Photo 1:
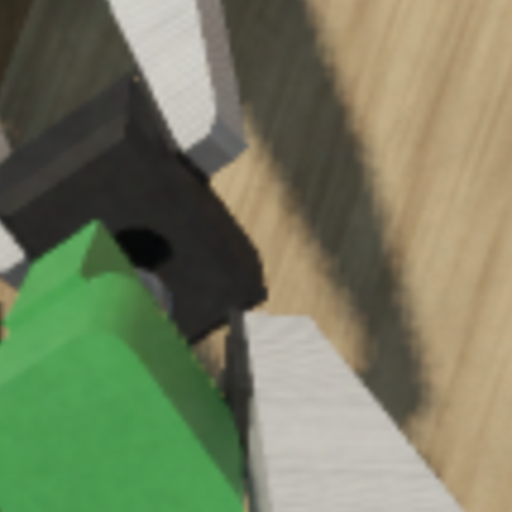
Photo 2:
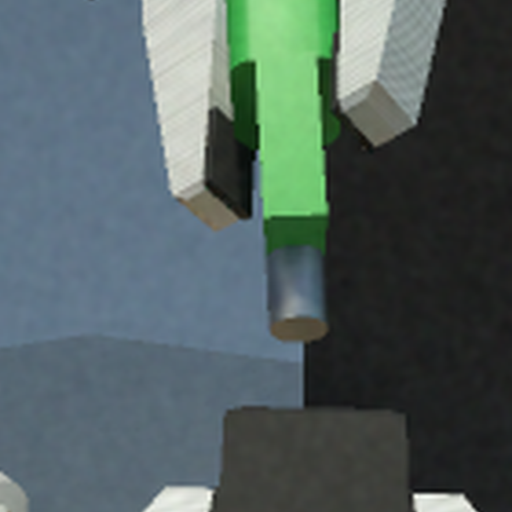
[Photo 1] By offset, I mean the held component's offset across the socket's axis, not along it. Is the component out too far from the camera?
No
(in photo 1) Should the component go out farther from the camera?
Yes
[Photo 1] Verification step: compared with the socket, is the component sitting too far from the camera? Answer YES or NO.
NO
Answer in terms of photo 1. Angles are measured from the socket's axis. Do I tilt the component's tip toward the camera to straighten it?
Yes.
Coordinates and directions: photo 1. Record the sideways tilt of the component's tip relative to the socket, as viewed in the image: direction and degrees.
Right, 3°
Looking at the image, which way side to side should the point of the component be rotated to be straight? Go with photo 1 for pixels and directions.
Left
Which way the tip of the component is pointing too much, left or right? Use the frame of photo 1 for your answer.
It points too much to the right.
